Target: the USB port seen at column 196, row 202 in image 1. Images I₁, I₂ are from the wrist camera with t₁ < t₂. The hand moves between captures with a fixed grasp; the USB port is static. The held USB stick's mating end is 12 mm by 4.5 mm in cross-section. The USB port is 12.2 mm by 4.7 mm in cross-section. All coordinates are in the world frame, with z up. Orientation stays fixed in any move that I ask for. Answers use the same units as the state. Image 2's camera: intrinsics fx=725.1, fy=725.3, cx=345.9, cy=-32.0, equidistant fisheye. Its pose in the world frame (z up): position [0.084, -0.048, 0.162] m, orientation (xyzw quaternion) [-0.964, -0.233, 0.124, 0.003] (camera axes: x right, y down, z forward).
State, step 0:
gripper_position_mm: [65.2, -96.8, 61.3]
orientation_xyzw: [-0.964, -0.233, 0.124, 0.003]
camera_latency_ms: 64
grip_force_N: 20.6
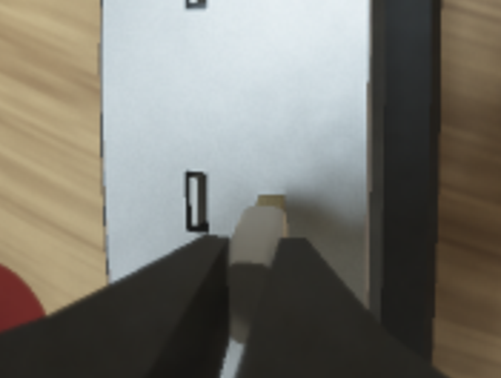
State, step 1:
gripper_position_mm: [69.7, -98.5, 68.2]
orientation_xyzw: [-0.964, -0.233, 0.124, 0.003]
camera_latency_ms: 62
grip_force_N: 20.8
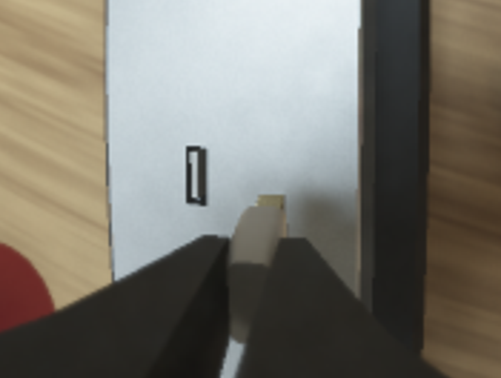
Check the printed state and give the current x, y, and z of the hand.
[69.7, -98.5, 68.2]
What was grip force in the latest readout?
20.8 N
